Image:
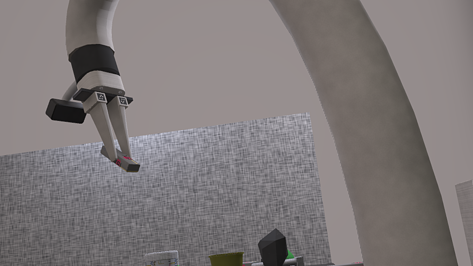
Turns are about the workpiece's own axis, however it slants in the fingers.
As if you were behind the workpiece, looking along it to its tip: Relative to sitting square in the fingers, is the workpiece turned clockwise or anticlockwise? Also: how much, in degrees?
Clockwise, 1°
